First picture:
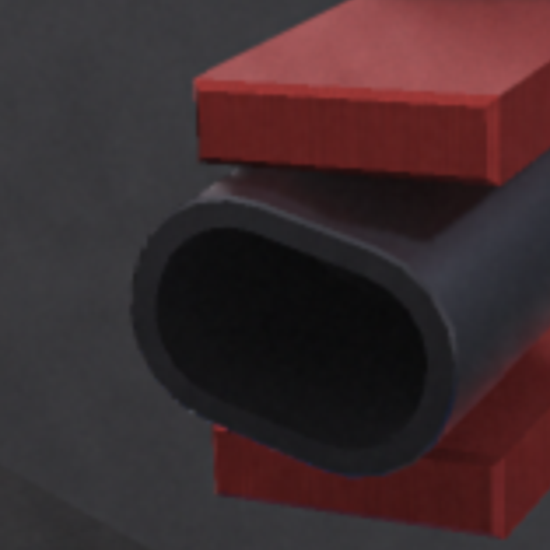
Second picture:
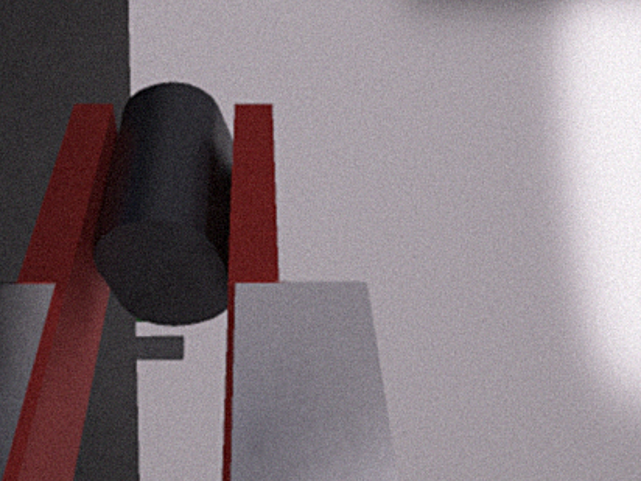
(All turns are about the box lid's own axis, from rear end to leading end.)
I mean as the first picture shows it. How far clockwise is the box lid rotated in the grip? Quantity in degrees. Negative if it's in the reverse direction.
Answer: 17

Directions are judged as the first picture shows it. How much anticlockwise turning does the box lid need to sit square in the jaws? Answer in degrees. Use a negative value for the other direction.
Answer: 17

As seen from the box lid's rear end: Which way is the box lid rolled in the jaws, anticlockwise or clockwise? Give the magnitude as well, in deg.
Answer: 17° anticlockwise
